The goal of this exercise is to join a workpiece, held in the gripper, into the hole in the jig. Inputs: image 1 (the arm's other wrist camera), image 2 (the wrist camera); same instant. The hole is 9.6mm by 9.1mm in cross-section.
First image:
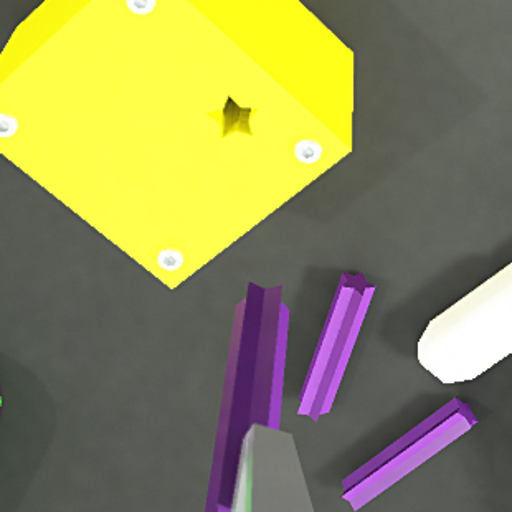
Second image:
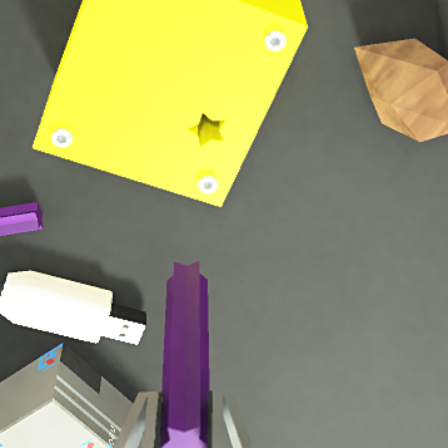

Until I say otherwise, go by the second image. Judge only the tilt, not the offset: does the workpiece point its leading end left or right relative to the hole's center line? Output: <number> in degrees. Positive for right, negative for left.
0
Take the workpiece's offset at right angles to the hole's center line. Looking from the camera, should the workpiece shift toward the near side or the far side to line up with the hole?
Near side
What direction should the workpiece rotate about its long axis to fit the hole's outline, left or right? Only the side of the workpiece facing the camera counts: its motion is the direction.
right
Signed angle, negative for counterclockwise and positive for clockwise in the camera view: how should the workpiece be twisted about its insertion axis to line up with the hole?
22°
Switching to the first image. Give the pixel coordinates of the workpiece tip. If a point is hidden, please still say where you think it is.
(263, 300)
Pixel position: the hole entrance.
(233, 118)
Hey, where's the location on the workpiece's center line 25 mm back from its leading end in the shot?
(248, 427)
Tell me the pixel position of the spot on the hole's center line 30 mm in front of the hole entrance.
(213, 220)
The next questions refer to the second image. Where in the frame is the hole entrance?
(207, 130)
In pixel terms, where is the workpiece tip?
(187, 275)
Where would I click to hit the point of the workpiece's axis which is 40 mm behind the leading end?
(184, 440)
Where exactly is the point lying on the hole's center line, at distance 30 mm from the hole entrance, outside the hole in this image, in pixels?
(209, 205)
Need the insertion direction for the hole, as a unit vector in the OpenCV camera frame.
[-0.07, -0.45, 0.89]
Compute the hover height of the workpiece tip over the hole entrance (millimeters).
38 mm
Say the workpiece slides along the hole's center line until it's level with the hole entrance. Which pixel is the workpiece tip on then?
(188, 170)
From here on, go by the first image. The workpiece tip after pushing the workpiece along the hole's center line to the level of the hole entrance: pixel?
(280, 160)
